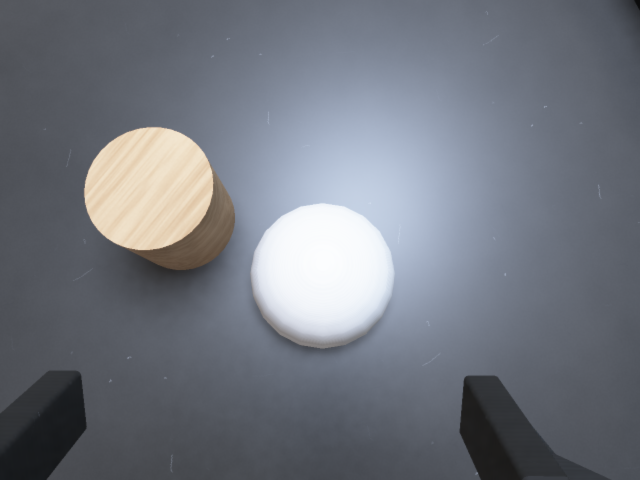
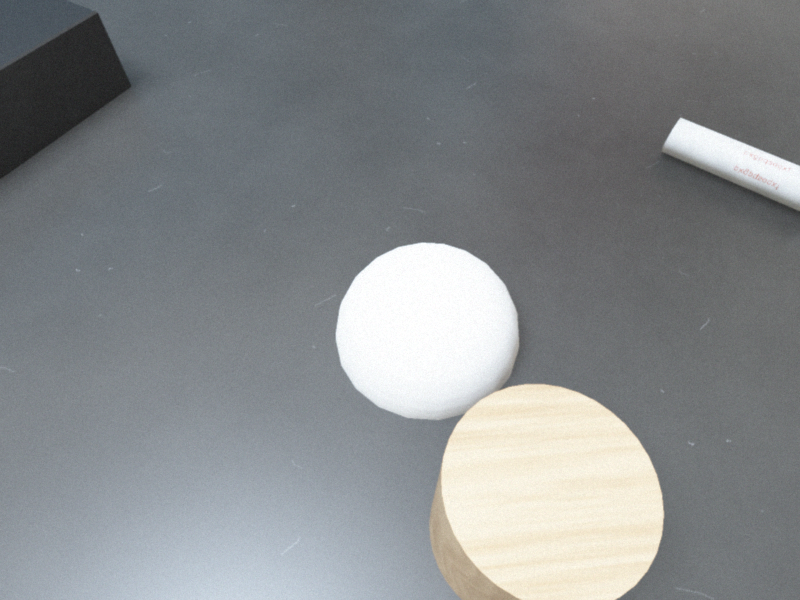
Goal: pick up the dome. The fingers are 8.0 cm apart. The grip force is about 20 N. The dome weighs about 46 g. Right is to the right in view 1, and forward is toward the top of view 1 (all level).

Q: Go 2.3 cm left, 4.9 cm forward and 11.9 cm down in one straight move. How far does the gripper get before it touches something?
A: About 9.6 cm
